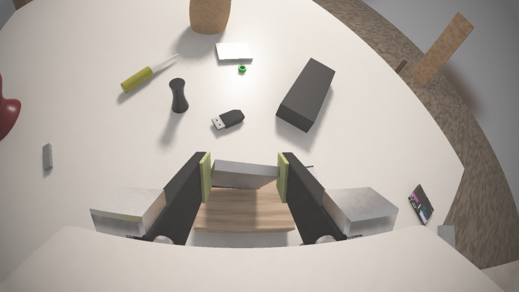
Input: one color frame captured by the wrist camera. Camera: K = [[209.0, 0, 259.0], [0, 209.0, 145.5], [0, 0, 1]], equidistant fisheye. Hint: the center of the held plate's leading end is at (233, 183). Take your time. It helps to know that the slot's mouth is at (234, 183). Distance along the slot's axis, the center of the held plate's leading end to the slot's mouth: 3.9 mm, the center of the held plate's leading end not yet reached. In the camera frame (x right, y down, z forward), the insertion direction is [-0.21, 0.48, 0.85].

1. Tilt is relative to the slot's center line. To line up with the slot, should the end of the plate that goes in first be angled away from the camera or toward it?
toward
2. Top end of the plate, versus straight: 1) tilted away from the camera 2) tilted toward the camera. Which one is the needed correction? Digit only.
1
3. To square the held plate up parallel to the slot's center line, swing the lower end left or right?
Right
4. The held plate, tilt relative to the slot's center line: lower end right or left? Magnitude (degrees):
Left, 8°
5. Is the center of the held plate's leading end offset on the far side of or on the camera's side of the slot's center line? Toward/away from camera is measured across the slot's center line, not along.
Camera's side
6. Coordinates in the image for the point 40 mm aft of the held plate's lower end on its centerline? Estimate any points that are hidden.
(246, 171)
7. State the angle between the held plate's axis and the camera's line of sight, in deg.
15°
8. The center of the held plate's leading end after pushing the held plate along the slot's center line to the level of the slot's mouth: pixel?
(232, 184)
